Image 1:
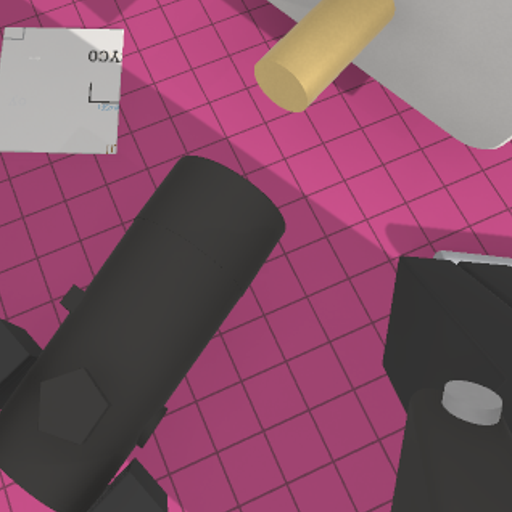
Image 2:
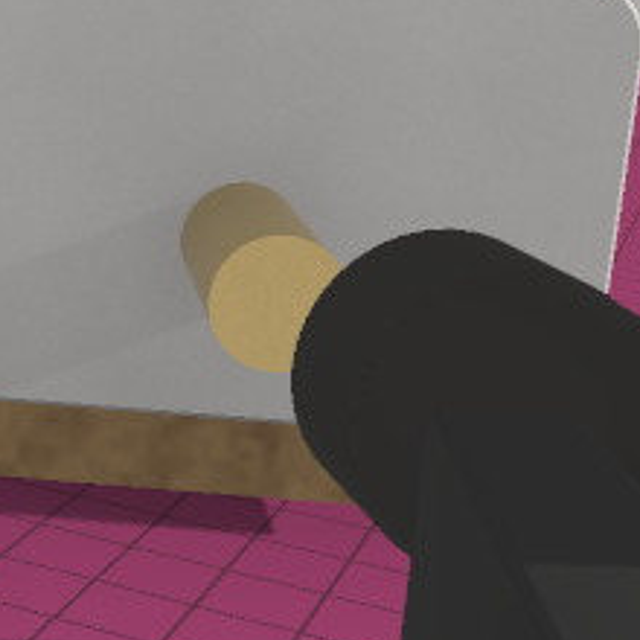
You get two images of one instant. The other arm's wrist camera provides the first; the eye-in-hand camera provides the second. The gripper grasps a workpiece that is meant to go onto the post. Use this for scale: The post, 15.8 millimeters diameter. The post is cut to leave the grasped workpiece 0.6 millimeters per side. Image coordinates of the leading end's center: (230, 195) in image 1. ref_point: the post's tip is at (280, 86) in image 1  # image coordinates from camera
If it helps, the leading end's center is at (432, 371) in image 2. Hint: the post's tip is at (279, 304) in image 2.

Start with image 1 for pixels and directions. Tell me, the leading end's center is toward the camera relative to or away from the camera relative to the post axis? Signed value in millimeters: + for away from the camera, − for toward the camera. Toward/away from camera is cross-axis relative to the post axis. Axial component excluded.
-3
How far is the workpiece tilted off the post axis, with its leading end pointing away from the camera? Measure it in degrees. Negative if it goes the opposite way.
2
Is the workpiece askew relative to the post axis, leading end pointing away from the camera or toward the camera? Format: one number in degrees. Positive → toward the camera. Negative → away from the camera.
-2
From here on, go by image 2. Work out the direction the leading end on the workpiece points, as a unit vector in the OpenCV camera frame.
[-0.10, -0.19, 0.98]
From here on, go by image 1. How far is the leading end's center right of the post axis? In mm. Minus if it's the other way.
9
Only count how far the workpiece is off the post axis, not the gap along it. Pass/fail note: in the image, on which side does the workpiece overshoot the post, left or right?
Right
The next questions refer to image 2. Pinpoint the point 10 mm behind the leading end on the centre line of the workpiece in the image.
(476, 404)
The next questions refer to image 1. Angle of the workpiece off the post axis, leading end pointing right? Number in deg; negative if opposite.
-8
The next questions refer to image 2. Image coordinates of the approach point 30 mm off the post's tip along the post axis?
(328, 383)
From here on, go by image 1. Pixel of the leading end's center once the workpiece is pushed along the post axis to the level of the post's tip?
(314, 108)
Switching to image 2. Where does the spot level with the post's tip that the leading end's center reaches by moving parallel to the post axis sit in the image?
(369, 296)
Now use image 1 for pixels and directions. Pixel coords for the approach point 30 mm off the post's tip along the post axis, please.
(193, 173)
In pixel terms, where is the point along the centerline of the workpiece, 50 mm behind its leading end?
(89, 397)
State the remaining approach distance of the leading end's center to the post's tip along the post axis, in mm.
29 mm
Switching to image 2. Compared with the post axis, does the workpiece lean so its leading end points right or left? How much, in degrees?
left, 8 deg
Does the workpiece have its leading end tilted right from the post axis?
no
